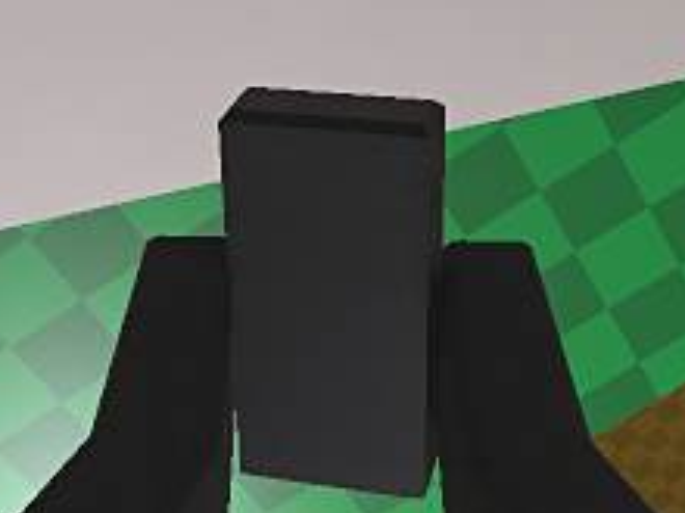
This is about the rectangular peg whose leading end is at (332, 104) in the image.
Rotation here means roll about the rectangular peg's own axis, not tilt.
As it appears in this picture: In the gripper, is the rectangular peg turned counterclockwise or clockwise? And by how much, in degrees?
Clockwise, 15 deg
